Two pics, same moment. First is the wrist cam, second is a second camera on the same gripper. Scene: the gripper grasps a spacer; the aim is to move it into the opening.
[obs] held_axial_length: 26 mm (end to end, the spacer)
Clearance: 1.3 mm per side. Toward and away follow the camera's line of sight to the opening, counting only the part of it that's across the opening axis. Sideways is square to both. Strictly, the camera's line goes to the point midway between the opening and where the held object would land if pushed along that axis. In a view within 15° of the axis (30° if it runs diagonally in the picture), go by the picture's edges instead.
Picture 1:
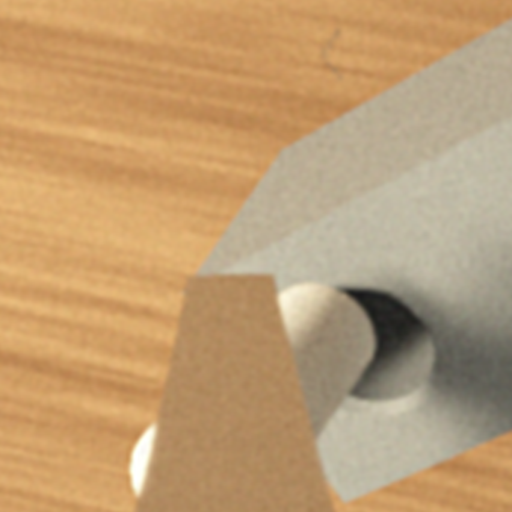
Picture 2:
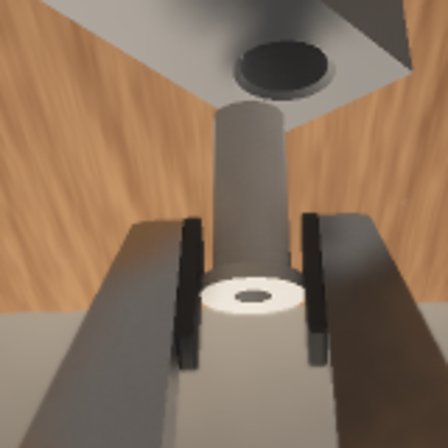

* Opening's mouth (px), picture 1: (364, 351)
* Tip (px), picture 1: (321, 332)
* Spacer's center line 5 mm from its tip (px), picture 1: (301, 360)
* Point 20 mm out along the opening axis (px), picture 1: (302, 470)
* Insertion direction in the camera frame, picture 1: [0.32, -0.53, 0.78]
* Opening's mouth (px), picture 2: (284, 72)
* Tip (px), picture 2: (249, 118)
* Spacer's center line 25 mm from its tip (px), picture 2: (252, 290)
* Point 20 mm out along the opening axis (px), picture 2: (290, 195)
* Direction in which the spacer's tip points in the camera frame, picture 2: [-0.02, -0.81, 0.58]
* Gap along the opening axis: 6.1 mm
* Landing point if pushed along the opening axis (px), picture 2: (248, 83)
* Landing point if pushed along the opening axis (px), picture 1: (340, 299)
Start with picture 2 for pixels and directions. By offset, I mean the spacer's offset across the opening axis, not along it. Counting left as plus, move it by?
-5.3 mm
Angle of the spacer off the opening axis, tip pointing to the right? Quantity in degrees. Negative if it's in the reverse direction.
0
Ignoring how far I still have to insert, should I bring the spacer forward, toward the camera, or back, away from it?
I should bring it forward.
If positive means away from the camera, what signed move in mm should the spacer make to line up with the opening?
-2.6 mm
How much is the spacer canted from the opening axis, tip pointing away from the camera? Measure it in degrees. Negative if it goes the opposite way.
-4
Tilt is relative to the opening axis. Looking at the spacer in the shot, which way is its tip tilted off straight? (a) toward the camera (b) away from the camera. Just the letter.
a
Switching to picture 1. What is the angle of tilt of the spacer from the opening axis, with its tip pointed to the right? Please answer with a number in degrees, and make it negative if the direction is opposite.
+4
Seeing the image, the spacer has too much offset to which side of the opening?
The left
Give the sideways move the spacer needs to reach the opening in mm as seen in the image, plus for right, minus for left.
+4.4 mm
